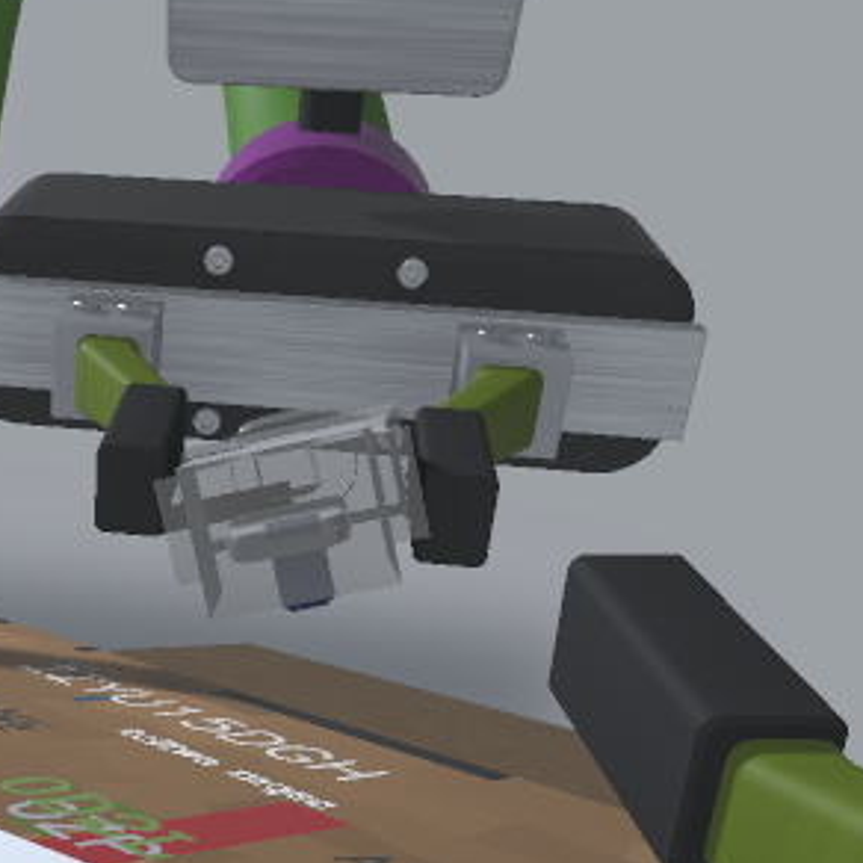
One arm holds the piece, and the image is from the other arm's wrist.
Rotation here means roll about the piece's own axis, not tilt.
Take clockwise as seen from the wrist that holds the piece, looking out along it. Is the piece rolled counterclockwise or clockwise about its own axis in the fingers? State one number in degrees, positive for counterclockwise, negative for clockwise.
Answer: -18

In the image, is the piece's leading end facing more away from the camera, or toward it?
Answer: Toward
